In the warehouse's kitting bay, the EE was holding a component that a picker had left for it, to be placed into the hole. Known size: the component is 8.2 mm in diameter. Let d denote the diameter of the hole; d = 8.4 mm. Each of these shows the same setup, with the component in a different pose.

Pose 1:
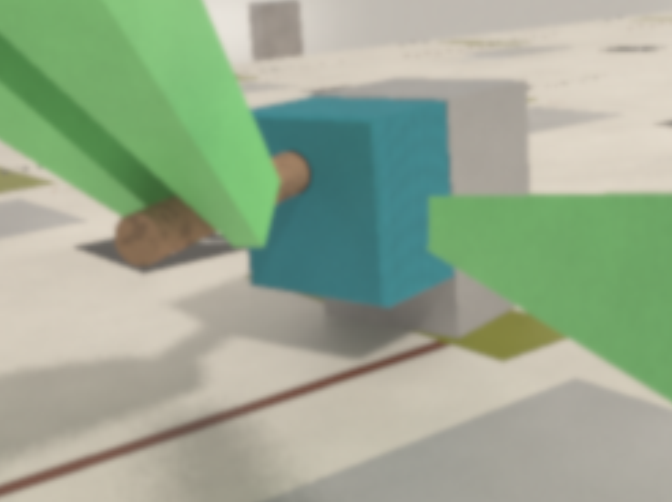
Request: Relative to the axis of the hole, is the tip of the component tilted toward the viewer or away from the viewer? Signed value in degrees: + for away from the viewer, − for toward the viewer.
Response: 15

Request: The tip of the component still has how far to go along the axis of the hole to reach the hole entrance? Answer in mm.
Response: 1 mm

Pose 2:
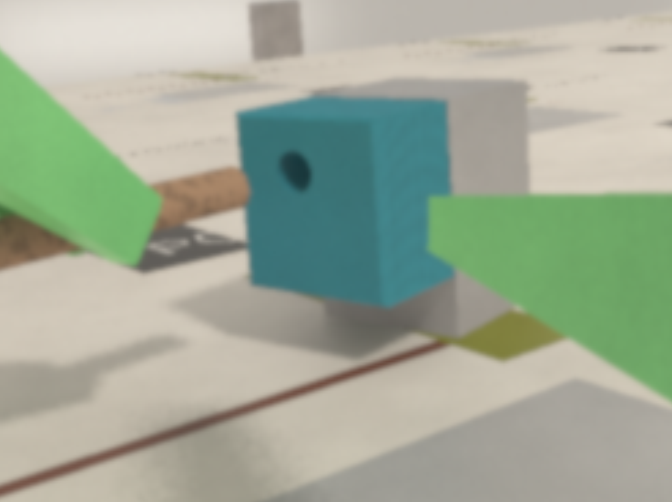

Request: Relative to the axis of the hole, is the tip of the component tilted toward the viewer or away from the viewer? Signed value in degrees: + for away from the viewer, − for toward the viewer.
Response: -7

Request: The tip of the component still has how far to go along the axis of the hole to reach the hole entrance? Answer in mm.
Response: 12 mm

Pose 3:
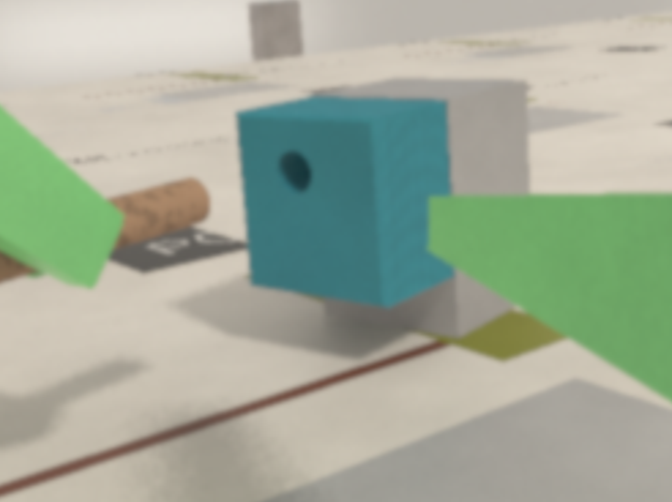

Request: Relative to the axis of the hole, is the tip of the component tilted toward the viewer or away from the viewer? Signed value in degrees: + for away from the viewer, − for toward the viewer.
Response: 0

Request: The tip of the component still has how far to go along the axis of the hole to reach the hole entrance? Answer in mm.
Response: 27 mm

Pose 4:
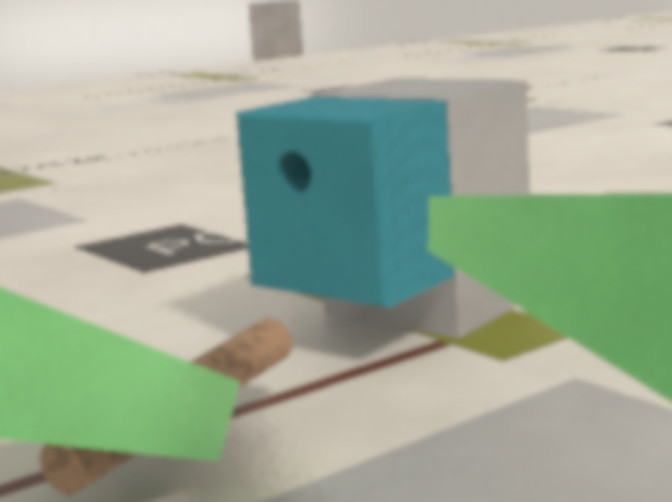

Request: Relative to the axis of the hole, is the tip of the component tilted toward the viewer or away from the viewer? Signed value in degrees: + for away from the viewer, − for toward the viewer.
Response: 7

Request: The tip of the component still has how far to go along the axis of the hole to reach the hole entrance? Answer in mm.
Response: 20 mm

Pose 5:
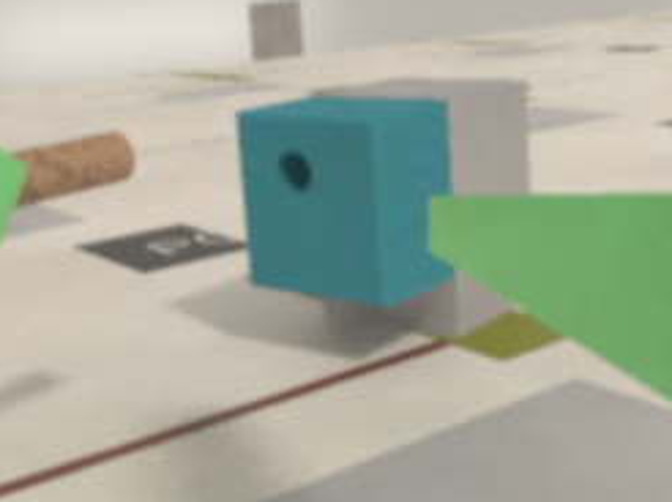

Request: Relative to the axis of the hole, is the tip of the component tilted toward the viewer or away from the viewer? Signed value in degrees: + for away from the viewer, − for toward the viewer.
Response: 0

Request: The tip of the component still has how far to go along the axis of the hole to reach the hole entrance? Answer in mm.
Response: 43 mm

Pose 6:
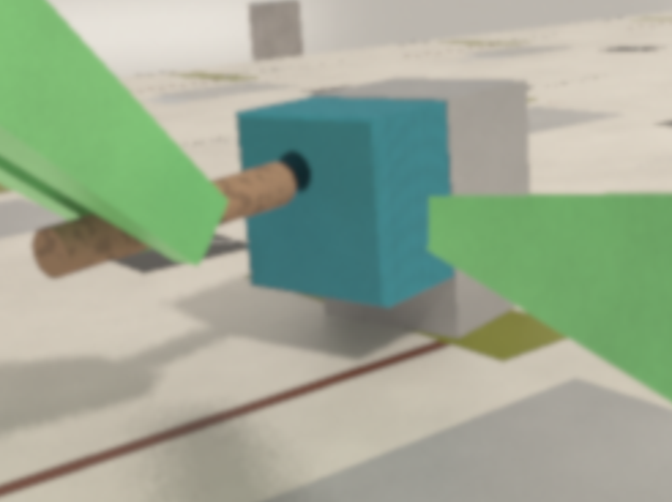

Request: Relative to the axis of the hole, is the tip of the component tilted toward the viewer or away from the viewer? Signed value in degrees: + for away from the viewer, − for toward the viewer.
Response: 0

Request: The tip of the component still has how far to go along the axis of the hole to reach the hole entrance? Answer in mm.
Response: 5 mm

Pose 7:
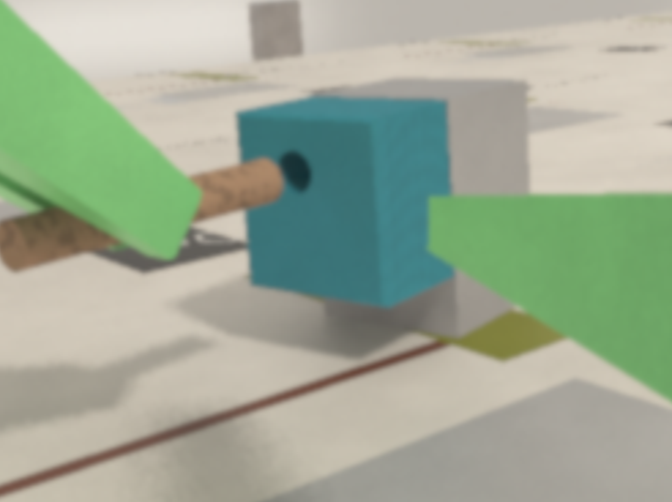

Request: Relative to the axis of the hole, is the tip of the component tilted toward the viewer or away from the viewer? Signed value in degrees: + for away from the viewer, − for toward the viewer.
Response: -3

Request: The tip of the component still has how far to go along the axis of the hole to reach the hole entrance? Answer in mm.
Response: 11 mm

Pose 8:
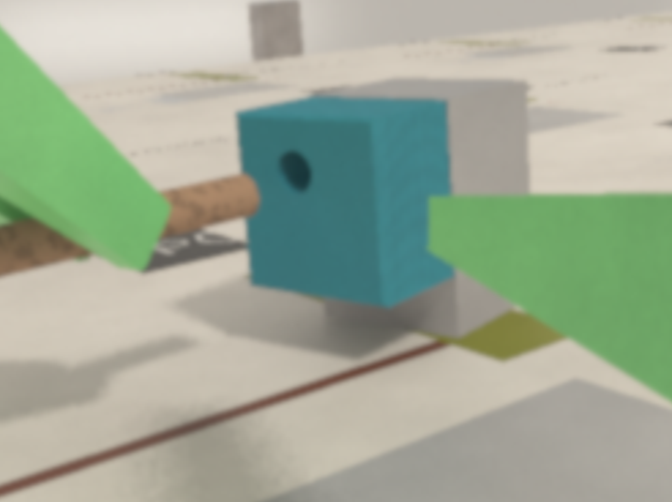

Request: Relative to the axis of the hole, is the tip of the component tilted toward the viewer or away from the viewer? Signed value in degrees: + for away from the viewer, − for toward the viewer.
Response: -10

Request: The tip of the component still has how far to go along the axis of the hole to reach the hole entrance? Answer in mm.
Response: 11 mm
